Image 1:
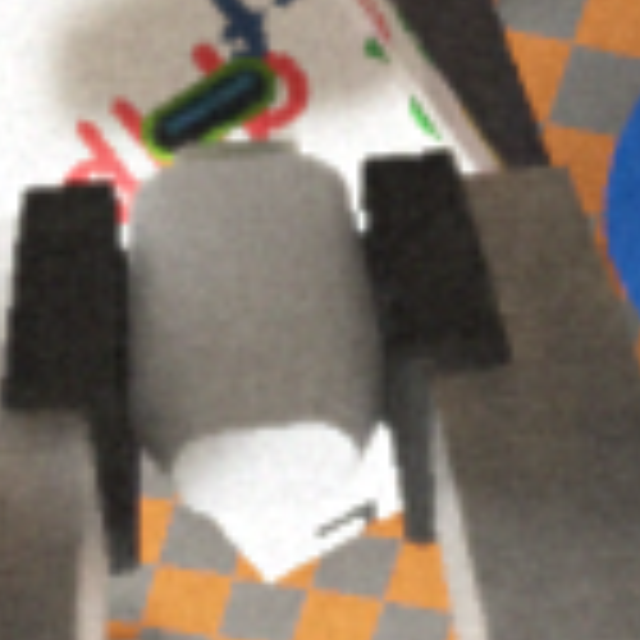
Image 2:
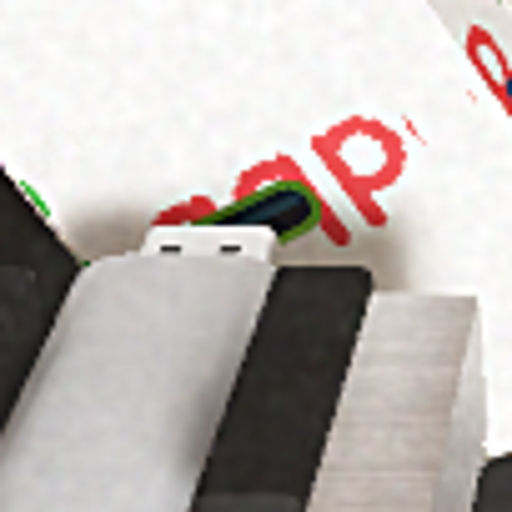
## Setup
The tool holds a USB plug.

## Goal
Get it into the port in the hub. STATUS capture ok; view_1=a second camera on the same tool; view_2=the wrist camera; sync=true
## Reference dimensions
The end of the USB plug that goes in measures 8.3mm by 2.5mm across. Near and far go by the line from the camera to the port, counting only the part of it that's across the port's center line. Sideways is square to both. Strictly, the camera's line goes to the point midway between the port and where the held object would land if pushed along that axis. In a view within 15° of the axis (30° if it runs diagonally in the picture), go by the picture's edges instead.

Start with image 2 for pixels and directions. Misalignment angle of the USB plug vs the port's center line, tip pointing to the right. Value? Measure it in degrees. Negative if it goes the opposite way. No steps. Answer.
0
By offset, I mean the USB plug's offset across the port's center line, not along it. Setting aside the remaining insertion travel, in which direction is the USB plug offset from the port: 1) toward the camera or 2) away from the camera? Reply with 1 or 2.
1
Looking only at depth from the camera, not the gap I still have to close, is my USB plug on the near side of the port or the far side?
It's on the near side.
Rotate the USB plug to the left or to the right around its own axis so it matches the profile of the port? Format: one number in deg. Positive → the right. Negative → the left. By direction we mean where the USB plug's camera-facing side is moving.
-29
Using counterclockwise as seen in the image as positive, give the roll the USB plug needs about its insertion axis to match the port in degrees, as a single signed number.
29
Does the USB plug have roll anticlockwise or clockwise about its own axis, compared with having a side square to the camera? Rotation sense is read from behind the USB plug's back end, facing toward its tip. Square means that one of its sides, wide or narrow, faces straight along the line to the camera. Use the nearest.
anticlockwise
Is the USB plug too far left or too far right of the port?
left
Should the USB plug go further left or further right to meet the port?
right
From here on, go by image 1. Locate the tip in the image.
x=236, y=156
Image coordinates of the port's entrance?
x=209, y=110
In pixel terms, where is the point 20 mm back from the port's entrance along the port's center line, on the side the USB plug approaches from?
x=220, y=262
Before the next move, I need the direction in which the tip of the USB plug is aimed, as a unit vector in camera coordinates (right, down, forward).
[-0.07, -0.54, 0.84]
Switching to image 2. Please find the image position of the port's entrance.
x=251, y=226
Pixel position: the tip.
x=213, y=239
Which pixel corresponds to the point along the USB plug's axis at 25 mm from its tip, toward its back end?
x=111, y=488
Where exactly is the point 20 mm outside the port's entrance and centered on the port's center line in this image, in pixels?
x=179, y=413
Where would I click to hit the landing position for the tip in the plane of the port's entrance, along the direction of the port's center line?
x=226, y=206
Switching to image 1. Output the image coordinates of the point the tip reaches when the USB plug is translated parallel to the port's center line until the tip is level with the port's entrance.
x=233, y=129
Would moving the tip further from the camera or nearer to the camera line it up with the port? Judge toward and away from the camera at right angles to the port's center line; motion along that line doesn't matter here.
nearer
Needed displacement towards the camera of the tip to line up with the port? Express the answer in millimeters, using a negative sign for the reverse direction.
1
